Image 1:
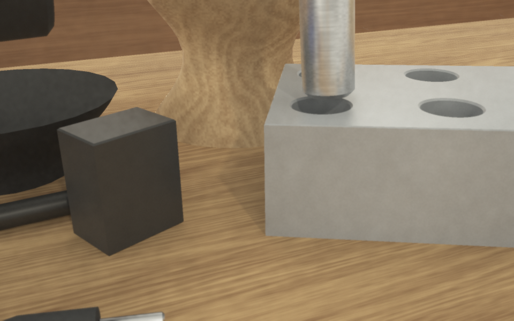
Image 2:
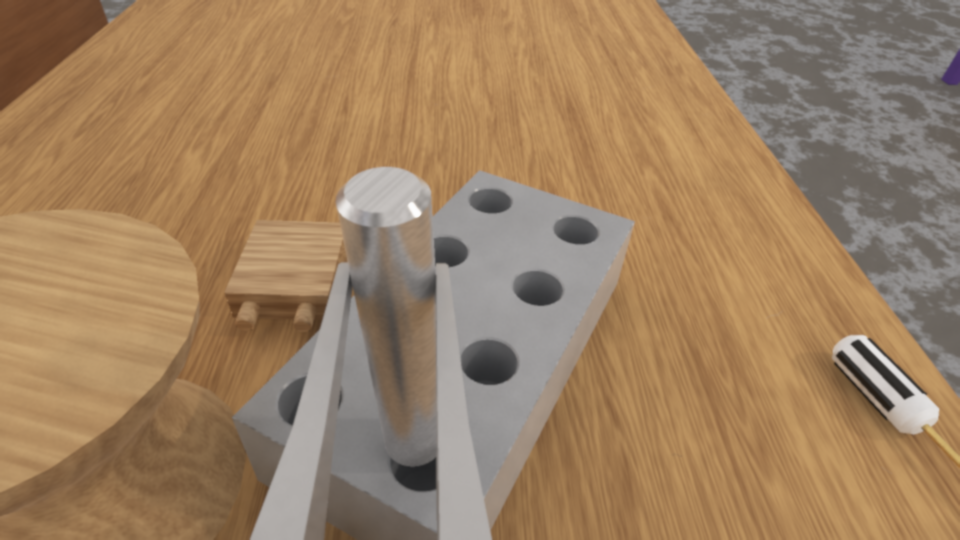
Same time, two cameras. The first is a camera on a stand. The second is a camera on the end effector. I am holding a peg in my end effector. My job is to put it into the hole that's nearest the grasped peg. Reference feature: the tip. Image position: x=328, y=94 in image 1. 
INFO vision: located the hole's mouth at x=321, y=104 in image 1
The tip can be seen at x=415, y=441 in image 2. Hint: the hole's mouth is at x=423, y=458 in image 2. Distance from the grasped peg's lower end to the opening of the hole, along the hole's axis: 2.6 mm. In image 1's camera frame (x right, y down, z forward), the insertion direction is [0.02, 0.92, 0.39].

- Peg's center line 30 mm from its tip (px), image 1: x=326, y=12
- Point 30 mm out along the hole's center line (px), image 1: x=323, y=22
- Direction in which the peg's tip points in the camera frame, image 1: [0.06, 0.93, 0.37]
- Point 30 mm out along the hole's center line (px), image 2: x=422, y=404
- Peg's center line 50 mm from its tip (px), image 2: x=402, y=346
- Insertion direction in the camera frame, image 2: [-0.05, 0.74, 0.67]
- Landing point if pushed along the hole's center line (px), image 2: x=415, y=445
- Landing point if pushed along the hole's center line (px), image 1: x=328, y=100
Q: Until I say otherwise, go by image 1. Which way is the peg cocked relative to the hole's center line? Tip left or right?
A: Right
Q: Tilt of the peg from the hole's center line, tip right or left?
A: Right
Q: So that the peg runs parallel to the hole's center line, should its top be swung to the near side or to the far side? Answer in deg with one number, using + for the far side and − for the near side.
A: -1
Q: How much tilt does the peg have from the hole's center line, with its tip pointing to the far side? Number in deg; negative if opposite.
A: -1
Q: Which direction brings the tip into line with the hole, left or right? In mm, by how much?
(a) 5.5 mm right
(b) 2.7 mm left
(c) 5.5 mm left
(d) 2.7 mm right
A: b
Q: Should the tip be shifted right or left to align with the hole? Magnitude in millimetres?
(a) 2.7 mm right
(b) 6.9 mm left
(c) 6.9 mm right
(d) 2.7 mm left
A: d
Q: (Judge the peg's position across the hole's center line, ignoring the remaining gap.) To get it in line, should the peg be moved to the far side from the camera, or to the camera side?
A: To the camera side, 4.9 mm.
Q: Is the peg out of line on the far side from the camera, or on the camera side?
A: On the far side from the camera, 4.9 mm.
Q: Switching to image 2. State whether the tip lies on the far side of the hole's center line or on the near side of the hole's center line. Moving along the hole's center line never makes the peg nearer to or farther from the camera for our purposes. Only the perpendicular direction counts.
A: Far side
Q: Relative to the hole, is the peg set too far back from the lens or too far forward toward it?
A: Too far back from the lens, 4.9 mm.
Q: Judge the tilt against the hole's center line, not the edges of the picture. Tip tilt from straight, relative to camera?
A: 2° away from the camera.
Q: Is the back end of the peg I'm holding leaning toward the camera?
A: Yes.
